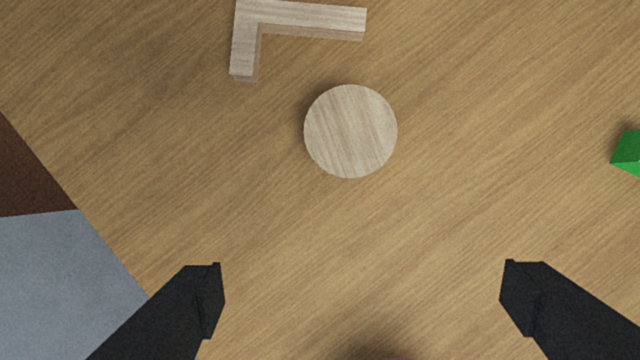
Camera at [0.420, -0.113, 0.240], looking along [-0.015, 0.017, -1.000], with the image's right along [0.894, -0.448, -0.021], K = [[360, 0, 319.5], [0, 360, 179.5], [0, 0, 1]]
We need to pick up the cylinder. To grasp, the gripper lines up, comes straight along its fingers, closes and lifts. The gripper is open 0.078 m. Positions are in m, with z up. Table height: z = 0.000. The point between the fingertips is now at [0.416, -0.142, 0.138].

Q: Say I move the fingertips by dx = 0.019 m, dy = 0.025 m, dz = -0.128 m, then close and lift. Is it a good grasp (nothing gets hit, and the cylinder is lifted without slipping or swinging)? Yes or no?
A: No

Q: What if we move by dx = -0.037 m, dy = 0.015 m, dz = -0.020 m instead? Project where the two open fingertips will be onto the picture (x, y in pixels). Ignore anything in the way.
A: [125, 274] and [354, 272]

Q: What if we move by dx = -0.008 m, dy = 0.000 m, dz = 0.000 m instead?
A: [199, 294] and [476, 291]

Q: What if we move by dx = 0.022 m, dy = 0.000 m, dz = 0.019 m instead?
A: [284, 262] and [628, 258]

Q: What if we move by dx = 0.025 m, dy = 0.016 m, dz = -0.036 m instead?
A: [290, 188] and [496, 185]

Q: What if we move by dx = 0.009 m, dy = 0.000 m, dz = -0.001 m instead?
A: [252, 268] and [527, 265]

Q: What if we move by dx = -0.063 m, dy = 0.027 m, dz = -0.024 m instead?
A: [50, 273] and [270, 271]

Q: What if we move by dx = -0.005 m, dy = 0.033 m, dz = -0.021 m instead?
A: [186, 184] and [413, 180]

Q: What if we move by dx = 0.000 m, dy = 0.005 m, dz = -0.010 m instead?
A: [225, 258] and [477, 255]
